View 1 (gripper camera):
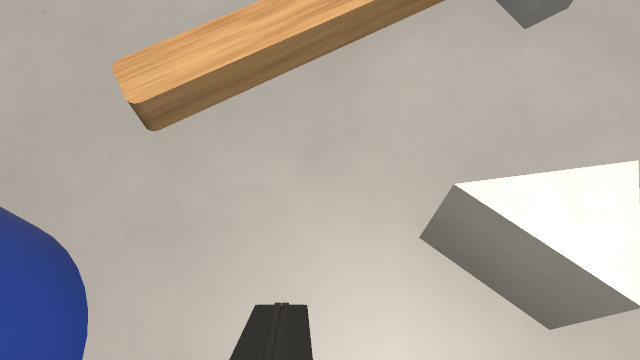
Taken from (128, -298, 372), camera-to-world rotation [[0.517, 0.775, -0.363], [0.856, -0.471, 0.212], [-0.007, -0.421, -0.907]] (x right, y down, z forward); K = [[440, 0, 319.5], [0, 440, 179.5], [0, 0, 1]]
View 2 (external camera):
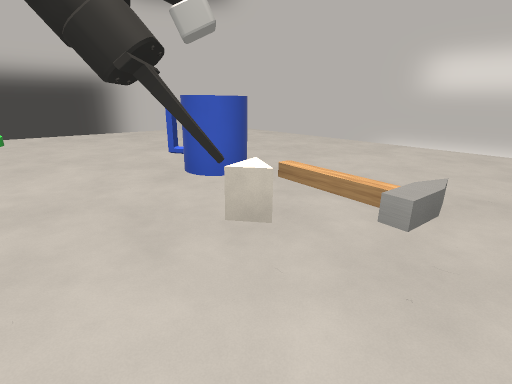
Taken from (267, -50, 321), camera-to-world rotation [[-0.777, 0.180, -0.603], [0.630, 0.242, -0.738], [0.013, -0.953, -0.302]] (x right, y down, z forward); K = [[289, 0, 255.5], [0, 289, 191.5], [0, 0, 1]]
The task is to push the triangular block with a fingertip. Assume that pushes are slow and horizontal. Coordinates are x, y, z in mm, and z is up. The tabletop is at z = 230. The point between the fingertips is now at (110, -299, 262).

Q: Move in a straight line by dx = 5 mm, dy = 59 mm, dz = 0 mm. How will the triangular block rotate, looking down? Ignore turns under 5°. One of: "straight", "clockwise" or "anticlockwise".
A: clockwise

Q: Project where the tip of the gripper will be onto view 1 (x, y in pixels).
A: (486, 214)

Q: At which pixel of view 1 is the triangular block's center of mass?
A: (536, 240)

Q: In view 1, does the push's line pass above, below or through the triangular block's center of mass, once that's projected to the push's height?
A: Above it

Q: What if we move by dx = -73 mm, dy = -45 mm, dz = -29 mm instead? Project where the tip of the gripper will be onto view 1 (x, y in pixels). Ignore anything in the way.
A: (70, 207)

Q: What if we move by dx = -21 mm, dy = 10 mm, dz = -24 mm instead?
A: (284, 249)

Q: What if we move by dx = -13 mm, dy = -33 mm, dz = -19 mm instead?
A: (162, 347)
